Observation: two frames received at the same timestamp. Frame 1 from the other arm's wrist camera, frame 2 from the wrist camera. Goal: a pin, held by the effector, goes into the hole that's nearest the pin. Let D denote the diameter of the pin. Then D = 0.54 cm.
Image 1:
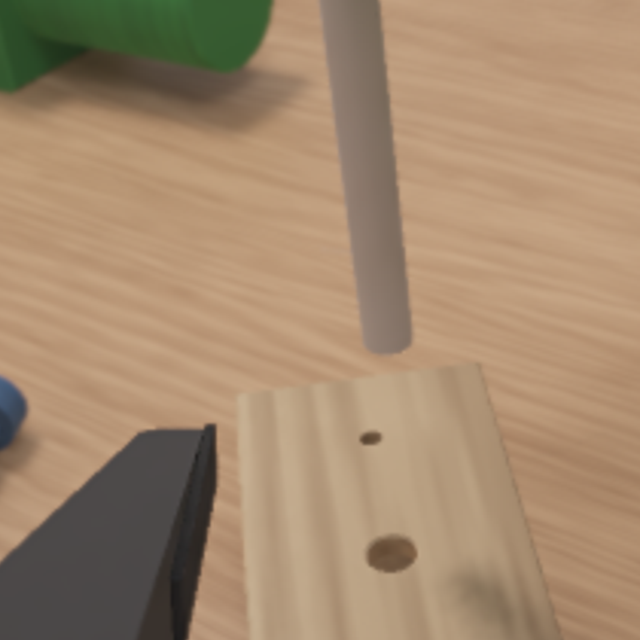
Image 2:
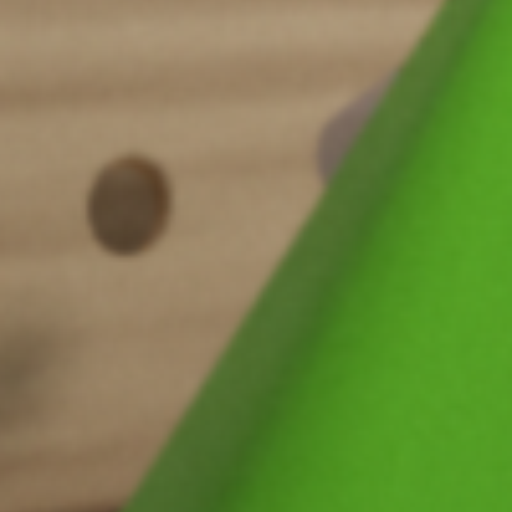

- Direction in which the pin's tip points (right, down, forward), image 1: [0.07, 0.76, 0.65]

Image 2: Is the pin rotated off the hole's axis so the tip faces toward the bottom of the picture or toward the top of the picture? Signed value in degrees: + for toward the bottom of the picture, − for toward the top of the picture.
+2
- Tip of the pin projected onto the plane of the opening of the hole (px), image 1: x=405, y=515
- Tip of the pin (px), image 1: x=388, y=342
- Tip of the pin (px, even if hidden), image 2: x=355, y=157

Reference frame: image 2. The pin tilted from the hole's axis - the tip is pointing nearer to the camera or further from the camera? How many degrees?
2° further
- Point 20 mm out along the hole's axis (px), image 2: x=235, y=136
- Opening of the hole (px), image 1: x=391, y=552

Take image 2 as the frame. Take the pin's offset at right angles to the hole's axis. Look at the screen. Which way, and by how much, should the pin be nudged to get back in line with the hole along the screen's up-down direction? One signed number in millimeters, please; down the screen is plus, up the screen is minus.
-4.5 mm

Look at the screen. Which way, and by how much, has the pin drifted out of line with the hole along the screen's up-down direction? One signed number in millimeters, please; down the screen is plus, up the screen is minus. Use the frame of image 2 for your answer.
+4.5 mm
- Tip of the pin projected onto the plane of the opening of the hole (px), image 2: x=214, y=237

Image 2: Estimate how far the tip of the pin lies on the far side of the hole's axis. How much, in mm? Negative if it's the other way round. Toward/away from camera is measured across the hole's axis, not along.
+4.6

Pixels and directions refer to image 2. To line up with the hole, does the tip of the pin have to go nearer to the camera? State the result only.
Yes
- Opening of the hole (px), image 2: x=129, y=205

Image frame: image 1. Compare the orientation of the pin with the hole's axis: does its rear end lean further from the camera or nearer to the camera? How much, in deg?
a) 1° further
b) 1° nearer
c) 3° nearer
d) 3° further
c

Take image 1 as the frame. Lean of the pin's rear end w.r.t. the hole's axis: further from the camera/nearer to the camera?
Nearer
